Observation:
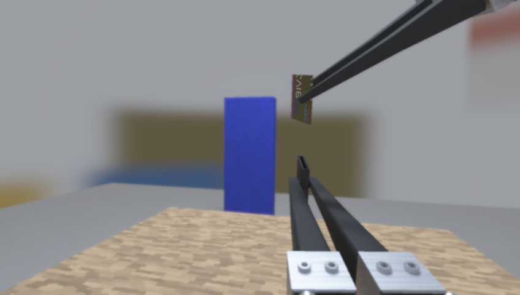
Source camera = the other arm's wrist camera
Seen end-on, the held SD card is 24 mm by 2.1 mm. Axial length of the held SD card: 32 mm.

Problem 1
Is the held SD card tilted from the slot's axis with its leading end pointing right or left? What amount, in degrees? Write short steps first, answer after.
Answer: Leading end at x=300, y=121
30 mm back along its center line: x=302, y=77
If it were straight, that would be at x=302, y=77
The difference has a component of 0.2 px right
At about 1.49 px/mm, that's 0.2 / 1.49 = 0.1 mm
Its rear end leans asin(0.1 / 30) = 0° that way
Final answer: 0°
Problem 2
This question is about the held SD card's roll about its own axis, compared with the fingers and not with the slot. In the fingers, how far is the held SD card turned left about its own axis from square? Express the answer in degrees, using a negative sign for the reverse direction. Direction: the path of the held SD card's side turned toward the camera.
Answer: -24
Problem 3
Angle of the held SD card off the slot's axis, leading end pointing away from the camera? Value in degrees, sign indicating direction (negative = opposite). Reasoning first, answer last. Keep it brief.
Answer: If it were straight, the held SD card would be seen about 78° from end-on
It's seen about 78° from end-on
Its rear end leans 78 - 78 = 0°
Final answer: 0
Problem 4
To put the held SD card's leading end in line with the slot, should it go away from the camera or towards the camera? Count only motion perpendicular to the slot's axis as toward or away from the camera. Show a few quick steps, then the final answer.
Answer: Leading end at x=300, y=121, slot at x=303, y=161
Gap along the axis ≈ 29.4 mm
Pushed straight in, it lands at x=299, y=159
Its miss has a component of 2.5 px away from the camera
Scale that way ≈ 0.49 px/mm
Offset = 2.5 / 0.49 = 5.1 mm
Final answer: towards
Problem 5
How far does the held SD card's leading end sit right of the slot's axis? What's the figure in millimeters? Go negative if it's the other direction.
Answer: -3.1
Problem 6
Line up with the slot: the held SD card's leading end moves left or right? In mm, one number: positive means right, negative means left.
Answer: 3.1
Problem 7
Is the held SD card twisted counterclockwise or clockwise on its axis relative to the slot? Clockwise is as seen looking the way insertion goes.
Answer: counterclockwise
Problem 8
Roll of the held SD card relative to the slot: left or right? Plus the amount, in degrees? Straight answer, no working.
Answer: right, 24°
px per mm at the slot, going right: 1.4
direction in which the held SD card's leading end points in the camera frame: [0.01, 0.95, 0.31]
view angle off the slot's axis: 68°
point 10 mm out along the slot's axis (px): x=303, y=149
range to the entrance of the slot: 18.1 cm
